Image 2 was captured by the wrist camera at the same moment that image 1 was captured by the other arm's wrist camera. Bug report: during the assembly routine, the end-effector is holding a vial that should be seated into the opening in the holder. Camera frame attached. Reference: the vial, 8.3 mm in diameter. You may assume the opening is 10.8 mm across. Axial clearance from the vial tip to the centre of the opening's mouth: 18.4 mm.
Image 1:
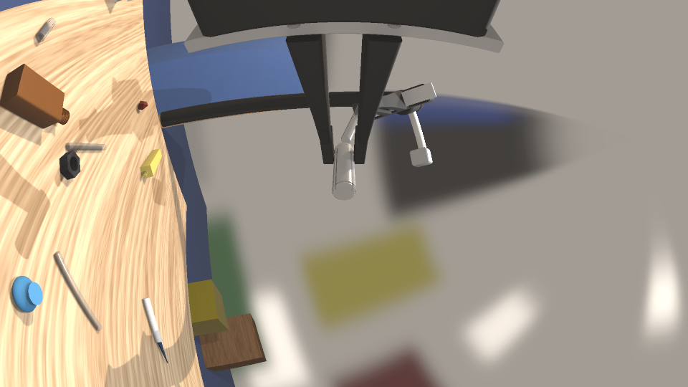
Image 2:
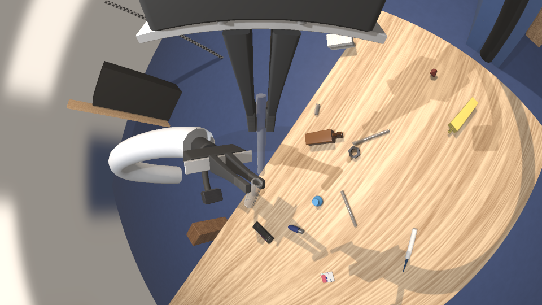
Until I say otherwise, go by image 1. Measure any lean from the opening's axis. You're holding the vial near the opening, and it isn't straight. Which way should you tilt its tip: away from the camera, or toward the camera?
toward
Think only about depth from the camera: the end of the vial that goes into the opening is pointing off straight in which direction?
Away from the camera
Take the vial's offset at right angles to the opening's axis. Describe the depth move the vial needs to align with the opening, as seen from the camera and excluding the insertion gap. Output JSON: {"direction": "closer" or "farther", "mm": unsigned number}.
{"direction": "closer", "mm": 2.5}
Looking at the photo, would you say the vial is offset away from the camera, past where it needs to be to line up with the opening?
Yes
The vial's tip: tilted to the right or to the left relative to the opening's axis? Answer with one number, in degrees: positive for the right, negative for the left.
-15.4
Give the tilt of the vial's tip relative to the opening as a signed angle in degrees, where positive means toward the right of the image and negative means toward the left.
-15.4°
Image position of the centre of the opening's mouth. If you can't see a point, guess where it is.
[343, 150]
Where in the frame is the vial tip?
[345, 140]
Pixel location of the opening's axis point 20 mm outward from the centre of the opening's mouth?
[343, 136]
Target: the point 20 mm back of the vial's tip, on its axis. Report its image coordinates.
[351, 127]
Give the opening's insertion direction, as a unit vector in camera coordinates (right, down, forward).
[0.00, 0.68, -0.74]
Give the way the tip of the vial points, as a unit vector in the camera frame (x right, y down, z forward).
[-0.26, 0.71, -0.65]
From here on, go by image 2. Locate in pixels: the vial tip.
[261, 173]
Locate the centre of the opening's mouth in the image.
[257, 182]
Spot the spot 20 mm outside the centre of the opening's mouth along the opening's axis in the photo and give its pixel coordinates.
[261, 170]
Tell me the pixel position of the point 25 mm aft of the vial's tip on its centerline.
[261, 157]
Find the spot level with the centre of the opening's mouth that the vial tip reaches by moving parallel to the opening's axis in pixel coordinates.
[257, 183]
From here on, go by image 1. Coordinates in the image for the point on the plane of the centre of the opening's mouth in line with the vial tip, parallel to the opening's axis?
[345, 153]
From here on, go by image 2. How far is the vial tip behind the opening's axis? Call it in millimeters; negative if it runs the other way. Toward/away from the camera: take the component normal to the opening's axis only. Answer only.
-2.7
